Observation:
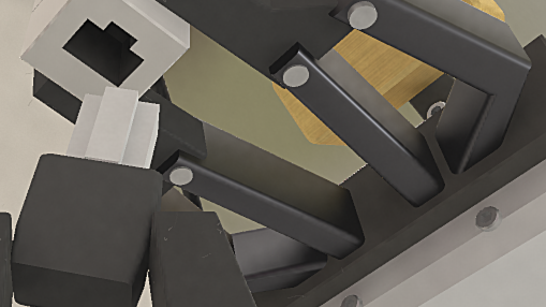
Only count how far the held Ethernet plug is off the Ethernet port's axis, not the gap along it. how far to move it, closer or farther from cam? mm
closer, 1 mm
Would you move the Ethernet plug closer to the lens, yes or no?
Yes
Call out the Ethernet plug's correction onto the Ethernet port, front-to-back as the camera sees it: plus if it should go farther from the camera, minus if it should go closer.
-1 mm
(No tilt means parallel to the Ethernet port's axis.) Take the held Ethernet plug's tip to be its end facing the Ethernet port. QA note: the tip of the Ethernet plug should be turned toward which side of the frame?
Left
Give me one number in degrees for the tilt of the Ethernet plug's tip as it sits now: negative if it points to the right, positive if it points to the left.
-8°
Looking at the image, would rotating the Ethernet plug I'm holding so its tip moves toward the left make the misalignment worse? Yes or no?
No
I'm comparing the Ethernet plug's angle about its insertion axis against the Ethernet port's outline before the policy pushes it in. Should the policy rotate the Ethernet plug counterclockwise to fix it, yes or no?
No.
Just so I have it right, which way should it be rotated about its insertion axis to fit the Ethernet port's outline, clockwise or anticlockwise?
Clockwise
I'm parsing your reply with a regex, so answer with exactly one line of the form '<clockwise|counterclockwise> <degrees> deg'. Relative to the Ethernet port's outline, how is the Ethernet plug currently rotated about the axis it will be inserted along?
counterclockwise 37 deg
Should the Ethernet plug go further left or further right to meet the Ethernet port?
left
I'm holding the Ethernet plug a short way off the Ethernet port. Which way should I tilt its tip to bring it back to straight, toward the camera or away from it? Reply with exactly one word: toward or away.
away
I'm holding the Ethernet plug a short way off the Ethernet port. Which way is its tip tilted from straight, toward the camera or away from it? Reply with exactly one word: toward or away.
toward
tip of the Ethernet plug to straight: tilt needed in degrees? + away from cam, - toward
+11°
